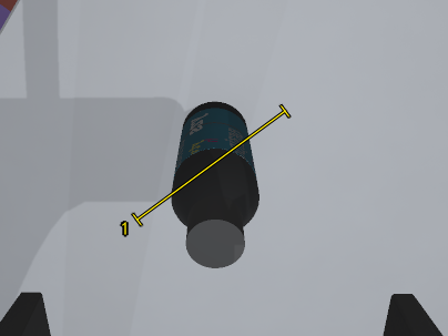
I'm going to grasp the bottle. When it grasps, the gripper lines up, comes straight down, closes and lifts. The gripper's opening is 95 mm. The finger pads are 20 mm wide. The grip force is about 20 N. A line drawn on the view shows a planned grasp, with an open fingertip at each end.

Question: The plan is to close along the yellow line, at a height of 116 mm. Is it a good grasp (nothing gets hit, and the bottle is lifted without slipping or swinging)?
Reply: No
